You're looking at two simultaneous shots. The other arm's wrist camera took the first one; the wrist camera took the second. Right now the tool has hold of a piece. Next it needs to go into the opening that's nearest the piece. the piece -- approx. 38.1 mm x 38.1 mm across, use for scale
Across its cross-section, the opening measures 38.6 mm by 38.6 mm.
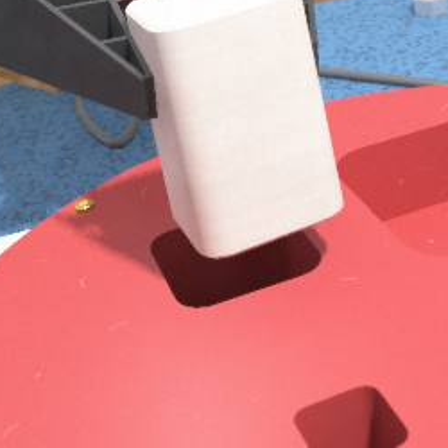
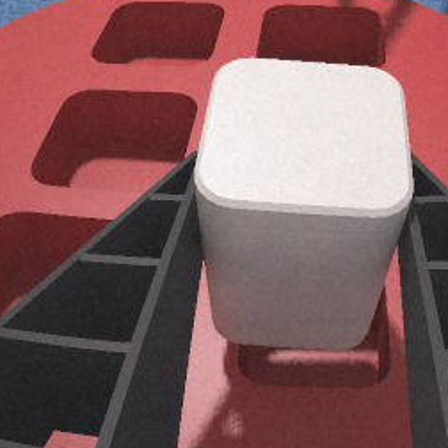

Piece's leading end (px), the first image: (256, 211)
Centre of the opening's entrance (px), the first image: (233, 251)
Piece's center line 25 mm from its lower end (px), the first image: (236, 120)
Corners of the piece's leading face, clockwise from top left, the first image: (171, 211), (295, 167), (348, 212), (210, 264)
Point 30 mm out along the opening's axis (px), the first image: (220, 147)
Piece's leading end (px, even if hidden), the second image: (292, 281)
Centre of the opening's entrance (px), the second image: (315, 323)
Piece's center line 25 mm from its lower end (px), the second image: (297, 227)
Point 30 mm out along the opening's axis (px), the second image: (317, 254)
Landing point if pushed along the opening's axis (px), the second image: (292, 307)
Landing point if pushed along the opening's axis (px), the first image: (261, 253)

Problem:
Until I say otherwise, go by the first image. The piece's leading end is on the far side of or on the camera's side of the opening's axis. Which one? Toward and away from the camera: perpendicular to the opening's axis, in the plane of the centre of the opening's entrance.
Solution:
Camera's side

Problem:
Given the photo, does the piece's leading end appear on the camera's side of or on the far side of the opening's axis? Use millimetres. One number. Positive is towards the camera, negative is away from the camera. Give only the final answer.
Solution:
3.1

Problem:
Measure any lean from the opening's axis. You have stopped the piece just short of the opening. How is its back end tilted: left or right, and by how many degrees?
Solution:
Left, 5°

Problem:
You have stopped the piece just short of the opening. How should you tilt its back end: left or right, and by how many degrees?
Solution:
Right, 5°

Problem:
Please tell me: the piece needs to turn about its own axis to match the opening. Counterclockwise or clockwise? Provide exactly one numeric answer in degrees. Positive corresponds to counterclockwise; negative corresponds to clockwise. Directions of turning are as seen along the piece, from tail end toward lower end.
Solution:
0

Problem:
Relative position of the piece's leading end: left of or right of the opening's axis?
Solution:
Right

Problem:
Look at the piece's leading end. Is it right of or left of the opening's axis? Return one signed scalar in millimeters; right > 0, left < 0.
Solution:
7.1

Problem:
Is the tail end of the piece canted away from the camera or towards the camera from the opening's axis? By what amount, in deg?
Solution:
6 degrees away

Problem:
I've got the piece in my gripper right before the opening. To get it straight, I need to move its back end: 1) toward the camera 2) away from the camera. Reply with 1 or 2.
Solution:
1
